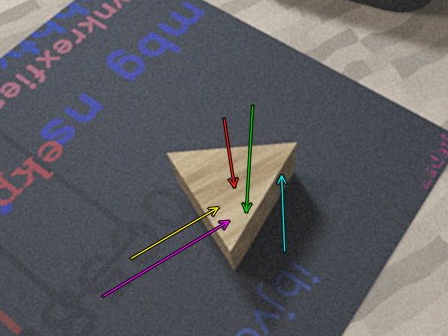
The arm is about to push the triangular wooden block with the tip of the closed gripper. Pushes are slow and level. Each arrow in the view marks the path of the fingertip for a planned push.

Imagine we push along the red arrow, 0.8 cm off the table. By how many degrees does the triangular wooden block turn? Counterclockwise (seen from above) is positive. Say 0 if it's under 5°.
0
